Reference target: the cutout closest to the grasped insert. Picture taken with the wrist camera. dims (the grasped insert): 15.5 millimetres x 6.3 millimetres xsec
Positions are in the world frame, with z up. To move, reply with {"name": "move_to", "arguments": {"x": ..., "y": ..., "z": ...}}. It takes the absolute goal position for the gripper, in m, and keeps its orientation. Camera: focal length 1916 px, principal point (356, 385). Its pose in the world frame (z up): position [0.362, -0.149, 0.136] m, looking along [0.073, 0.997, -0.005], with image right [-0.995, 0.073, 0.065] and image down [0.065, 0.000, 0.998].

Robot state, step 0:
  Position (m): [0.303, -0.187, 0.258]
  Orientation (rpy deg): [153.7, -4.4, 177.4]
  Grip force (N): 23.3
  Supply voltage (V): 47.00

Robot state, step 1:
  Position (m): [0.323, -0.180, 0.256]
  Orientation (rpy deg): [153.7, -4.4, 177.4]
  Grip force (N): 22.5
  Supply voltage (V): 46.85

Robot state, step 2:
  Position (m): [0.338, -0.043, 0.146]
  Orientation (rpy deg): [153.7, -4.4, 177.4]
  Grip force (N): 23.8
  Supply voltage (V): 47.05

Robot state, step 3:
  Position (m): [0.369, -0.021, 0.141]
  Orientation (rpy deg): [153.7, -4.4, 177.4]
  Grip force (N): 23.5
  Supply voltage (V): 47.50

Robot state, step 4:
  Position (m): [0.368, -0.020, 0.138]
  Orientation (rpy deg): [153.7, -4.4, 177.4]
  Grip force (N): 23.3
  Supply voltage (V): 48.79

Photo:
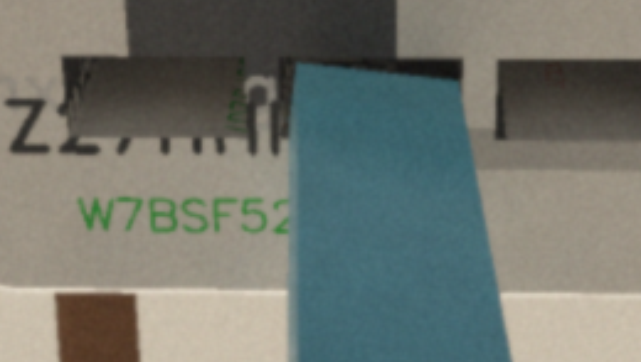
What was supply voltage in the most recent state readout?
48.79 V
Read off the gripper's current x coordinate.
0.368 m
